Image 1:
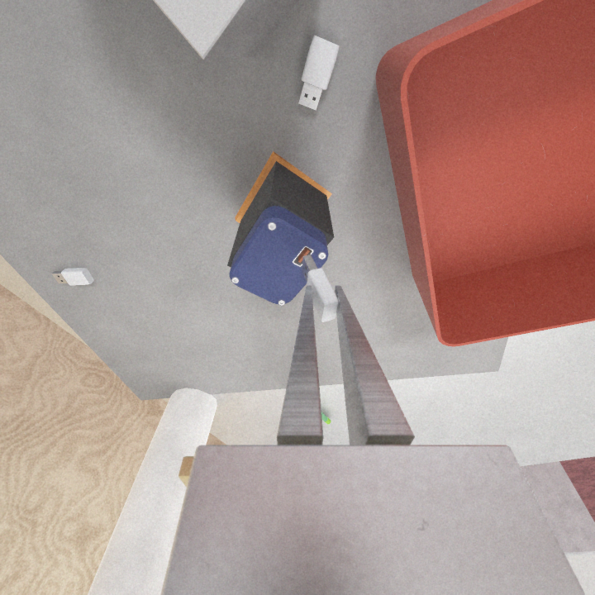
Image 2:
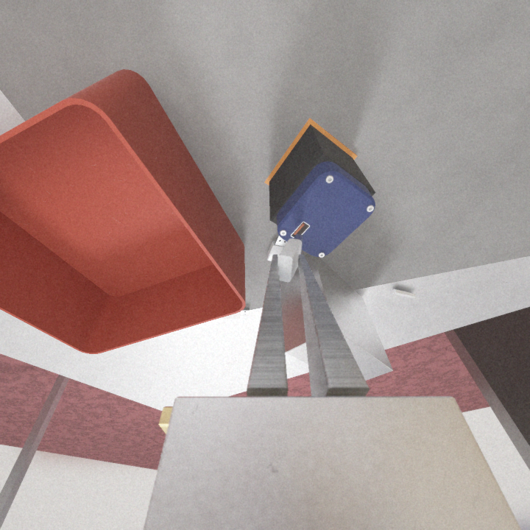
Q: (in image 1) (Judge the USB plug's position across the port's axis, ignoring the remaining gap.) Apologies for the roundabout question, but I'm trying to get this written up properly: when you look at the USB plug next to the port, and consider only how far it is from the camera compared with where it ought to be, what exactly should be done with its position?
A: Move it farther from the camera

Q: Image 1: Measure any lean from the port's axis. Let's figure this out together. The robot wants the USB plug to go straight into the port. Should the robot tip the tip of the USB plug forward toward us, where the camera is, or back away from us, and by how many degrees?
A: Back away from us, 13 degrees.

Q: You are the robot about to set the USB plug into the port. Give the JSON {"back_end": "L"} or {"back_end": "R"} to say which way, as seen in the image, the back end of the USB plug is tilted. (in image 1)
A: {"back_end": "R"}

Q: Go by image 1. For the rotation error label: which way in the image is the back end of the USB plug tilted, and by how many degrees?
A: Right, 18°

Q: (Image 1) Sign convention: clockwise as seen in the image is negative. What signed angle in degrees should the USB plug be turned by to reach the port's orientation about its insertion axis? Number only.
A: -34

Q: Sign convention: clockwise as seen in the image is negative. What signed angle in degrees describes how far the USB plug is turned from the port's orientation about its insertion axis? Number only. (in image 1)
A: 34

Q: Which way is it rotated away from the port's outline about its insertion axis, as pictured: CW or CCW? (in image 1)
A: CCW

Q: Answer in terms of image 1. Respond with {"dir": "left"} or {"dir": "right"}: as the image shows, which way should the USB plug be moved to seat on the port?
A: {"dir": "left"}

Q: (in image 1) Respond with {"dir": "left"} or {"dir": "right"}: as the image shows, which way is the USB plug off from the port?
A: {"dir": "right"}
